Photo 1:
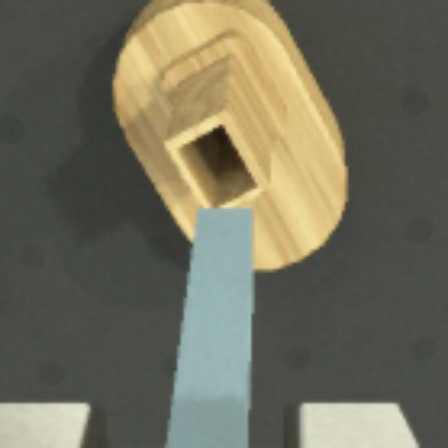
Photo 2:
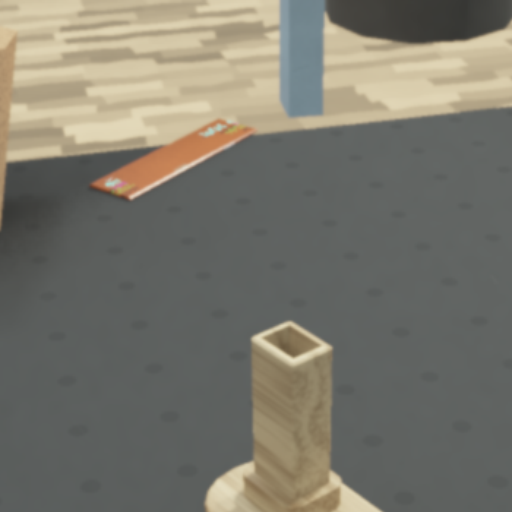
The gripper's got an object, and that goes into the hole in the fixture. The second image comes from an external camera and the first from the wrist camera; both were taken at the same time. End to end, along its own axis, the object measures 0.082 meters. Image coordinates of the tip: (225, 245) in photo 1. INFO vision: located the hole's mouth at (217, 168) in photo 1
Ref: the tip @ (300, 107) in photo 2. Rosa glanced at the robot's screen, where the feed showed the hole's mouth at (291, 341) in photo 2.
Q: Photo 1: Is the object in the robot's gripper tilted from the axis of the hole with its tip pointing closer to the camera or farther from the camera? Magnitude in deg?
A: 1° farther
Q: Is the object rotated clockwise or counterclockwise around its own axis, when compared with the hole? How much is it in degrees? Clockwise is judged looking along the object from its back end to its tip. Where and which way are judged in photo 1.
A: 29° clockwise
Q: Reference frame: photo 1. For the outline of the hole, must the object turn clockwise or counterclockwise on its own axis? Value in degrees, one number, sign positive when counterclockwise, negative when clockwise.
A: +29
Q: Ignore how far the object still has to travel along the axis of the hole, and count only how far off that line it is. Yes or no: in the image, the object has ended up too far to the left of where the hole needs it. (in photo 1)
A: No
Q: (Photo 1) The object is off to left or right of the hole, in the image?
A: Right
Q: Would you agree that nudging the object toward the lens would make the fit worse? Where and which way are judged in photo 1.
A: Yes
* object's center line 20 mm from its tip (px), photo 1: (219, 320)
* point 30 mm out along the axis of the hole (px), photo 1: (206, 255)
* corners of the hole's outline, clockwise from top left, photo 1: (176, 149), (222, 123), (258, 186), (212, 211)
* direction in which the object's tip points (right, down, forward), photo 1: [-0.01, -0.50, 0.87]
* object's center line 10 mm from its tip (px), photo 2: (301, 43)
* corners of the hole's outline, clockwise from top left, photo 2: (260, 337), (289, 324), (323, 345), (293, 359)
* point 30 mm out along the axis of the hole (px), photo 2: (290, 175)
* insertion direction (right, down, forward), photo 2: [0.01, 0.85, 0.53]
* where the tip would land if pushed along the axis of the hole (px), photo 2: (300, 326)
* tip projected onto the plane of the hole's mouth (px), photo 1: (237, 131)
